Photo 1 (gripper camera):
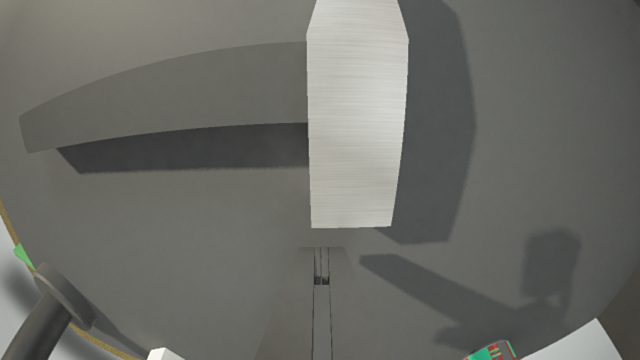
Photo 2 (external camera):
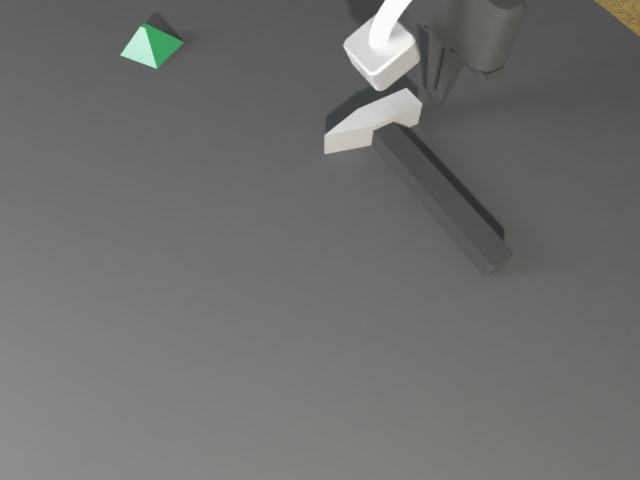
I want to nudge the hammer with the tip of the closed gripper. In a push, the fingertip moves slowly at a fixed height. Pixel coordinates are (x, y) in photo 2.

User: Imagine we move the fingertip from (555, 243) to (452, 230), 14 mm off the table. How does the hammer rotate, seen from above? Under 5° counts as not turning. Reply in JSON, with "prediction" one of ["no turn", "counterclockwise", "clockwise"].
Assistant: {"prediction": "clockwise"}
